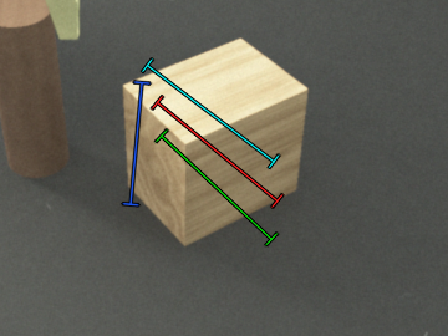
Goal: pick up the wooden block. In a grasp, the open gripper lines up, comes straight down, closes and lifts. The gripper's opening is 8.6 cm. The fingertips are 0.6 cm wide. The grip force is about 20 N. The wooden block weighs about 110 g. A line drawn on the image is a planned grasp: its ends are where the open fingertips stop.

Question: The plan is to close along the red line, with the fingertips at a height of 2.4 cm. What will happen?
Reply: It's held firmly, and lifts cleanly.
